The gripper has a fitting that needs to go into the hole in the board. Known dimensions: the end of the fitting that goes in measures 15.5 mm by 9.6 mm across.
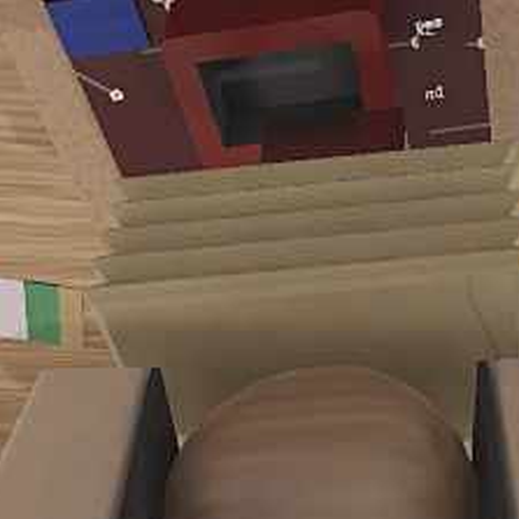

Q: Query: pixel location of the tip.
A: [340, 147]
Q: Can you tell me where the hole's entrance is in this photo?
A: [284, 97]
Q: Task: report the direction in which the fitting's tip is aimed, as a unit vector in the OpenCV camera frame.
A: [-0.01, -0.77, 0.64]
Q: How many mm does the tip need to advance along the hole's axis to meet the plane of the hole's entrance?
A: 6.0 mm
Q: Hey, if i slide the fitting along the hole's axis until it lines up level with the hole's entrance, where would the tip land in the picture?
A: [341, 116]
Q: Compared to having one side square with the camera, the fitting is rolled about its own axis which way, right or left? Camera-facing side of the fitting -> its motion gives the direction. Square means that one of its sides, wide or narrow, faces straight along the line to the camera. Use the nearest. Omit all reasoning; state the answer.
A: Left
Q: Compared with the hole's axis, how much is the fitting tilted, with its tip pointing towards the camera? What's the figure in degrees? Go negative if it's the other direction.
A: -2.5
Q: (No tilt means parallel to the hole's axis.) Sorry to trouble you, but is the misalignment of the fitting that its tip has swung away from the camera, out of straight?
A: Yes
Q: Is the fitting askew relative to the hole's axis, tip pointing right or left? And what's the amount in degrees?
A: 1.1 degrees right
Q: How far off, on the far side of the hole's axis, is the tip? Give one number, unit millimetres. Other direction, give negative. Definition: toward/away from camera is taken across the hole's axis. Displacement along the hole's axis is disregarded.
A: +2.1
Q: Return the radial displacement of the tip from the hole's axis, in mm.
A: 7.0
